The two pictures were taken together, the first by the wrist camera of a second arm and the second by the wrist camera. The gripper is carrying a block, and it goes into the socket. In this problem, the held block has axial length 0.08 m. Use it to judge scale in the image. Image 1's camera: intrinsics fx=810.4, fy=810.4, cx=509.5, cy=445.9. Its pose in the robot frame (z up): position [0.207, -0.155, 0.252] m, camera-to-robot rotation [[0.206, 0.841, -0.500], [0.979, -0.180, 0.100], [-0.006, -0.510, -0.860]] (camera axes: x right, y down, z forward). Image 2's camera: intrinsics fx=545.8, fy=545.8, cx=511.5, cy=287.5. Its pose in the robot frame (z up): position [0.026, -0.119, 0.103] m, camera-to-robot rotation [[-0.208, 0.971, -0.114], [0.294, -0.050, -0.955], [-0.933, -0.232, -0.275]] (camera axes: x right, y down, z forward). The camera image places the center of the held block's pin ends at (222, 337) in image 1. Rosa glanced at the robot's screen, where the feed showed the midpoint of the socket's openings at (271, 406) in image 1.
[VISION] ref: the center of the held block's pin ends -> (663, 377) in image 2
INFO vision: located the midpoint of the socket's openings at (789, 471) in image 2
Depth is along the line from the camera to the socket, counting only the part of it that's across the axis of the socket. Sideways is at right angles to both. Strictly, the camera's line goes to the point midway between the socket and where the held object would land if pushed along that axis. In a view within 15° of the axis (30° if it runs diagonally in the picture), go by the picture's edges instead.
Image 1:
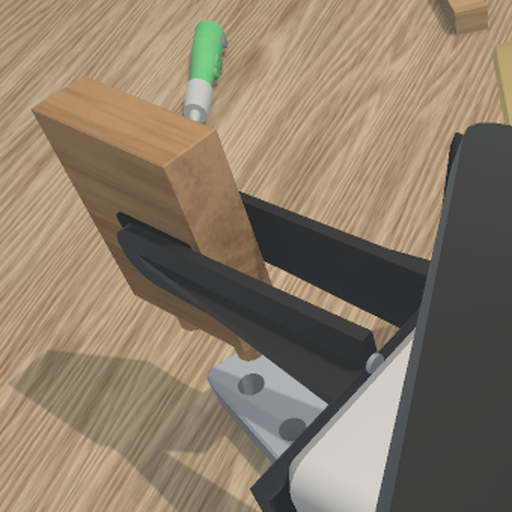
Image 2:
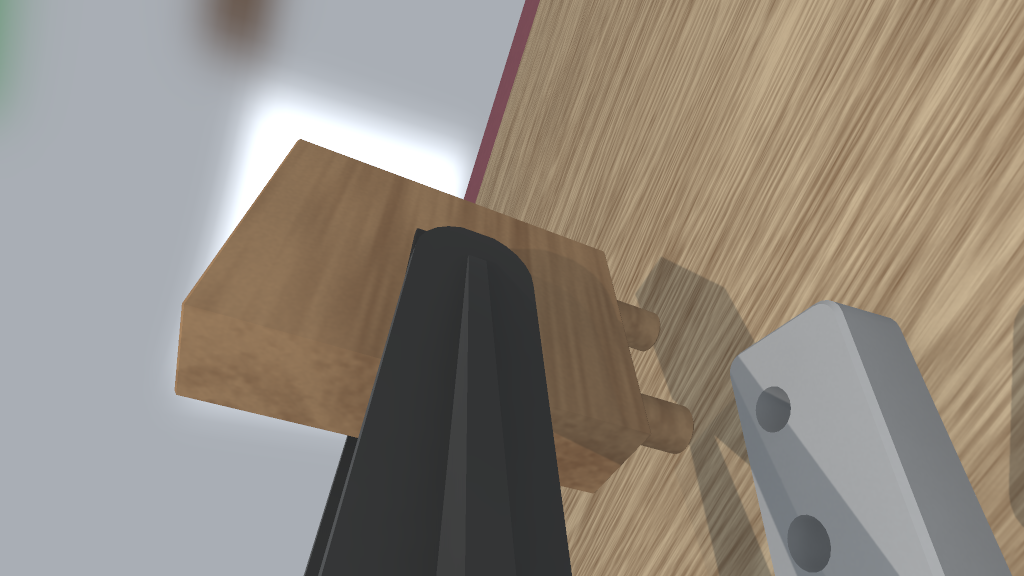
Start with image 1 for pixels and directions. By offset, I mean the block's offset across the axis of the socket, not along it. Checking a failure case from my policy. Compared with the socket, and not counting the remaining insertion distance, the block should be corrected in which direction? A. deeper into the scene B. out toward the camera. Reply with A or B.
B

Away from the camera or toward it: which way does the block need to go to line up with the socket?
toward

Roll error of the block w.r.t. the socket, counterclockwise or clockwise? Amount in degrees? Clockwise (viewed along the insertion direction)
Counterclockwise, 15.5°

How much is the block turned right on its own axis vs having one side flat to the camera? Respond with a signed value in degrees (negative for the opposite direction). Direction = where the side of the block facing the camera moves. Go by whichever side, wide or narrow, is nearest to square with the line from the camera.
29.2

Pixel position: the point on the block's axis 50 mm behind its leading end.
(165, 214)

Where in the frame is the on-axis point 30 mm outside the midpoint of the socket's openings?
(247, 354)

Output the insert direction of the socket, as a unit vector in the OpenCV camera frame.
[0.01, 0.51, 0.86]

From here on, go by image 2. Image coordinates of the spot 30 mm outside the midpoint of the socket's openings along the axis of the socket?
(655, 447)

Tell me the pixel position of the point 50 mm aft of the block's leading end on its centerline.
(422, 301)

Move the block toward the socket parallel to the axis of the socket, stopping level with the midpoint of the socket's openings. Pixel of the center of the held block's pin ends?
(765, 399)

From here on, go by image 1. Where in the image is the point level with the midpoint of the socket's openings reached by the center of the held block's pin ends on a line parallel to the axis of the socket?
(244, 381)

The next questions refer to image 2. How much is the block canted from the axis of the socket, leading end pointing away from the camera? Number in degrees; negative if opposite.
0.0
